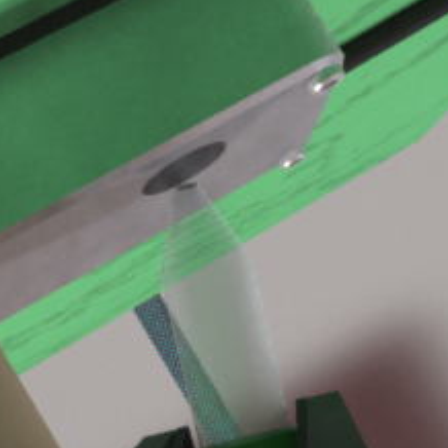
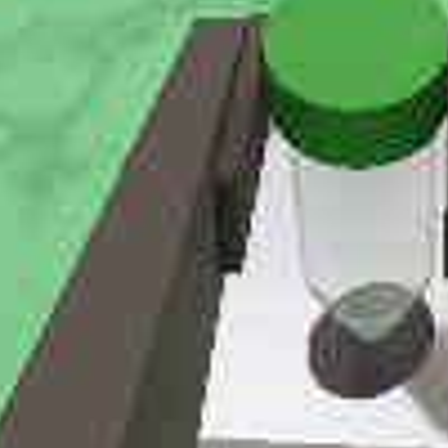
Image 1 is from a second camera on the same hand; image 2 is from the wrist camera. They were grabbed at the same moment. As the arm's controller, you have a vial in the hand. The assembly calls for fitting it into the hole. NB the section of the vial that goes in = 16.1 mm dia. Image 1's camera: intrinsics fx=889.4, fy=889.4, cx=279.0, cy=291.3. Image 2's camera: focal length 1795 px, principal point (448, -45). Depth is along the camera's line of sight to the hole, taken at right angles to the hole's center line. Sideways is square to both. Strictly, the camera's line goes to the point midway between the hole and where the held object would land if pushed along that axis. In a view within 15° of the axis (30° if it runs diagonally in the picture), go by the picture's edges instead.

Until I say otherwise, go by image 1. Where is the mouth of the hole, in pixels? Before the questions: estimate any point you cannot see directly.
(184, 169)
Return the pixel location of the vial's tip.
(186, 186)
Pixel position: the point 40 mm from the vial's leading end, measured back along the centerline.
(238, 408)
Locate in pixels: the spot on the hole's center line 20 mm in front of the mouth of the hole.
(242, 265)
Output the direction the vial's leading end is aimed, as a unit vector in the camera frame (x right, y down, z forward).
[-0.24, -0.97, 0.09]
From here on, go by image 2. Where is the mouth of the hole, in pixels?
(369, 339)
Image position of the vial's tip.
(371, 326)
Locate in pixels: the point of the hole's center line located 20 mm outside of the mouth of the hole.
(315, 248)
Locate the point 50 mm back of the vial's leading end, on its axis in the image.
(358, 69)
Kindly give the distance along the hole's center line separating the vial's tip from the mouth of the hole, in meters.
0.0029 m
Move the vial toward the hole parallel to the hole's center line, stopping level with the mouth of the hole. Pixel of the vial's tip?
(379, 339)
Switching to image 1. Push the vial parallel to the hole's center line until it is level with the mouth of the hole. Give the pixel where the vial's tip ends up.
(178, 172)
